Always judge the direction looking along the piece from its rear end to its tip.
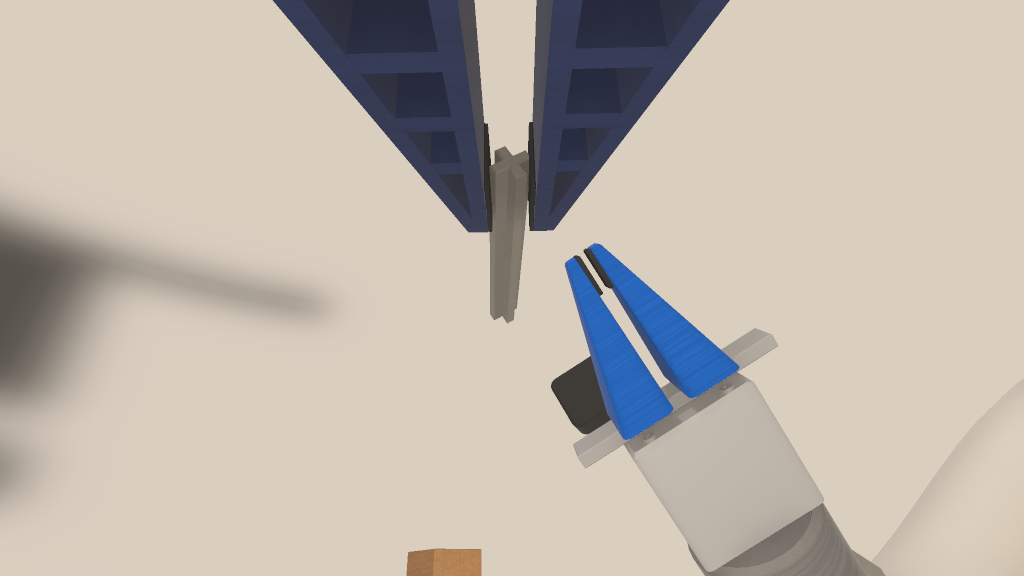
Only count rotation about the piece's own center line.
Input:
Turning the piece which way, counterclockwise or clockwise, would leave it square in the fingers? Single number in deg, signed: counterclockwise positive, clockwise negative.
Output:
-30
